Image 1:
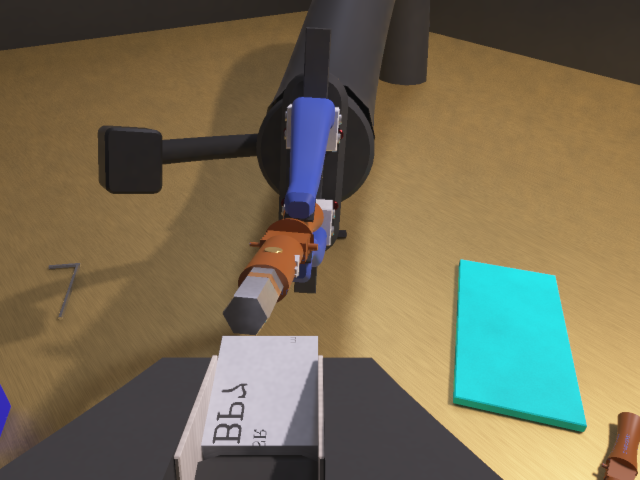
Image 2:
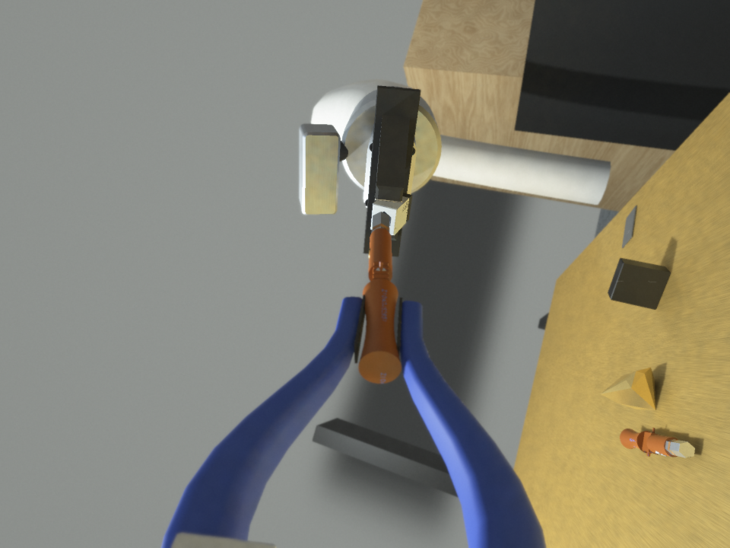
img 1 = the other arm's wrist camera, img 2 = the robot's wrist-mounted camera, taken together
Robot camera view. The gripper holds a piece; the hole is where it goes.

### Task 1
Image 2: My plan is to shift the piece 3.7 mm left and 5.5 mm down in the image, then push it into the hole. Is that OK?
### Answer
Not yet. Tilt the piece's back end 22° left and 7° up in the image, pivoting on its tip. Twist it 2° clockwise, as seen from its back end. Then make that move, and guide it straight in.
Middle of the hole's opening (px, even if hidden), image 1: (272, 362)
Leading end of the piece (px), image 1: (245, 316)
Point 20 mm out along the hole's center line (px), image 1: (280, 274)
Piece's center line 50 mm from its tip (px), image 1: (288, 242)
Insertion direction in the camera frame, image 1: [0.00, 0.60, -0.80]
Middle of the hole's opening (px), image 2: (383, 219)
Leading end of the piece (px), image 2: (380, 219)
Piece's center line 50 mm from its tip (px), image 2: (380, 291)
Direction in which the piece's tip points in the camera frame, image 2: [0.03, -0.60, 0.80]
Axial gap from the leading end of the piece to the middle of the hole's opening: 12.6 mm
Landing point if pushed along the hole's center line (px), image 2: (391, 209)
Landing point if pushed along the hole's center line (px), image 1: (235, 375)
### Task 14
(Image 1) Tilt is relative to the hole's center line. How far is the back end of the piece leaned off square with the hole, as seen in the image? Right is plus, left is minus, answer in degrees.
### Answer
9°
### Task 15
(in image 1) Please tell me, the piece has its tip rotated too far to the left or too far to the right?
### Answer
Too far to the left.
